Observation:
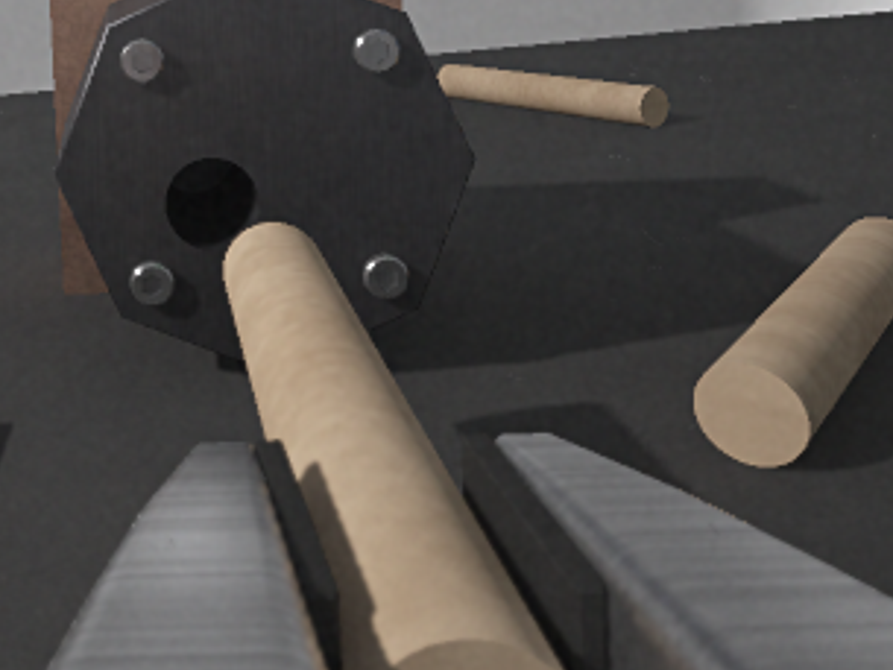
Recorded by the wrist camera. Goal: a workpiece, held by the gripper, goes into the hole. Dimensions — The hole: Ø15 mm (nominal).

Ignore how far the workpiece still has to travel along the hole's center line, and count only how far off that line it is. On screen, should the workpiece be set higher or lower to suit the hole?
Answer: higher

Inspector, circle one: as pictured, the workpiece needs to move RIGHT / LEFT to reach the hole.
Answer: Left
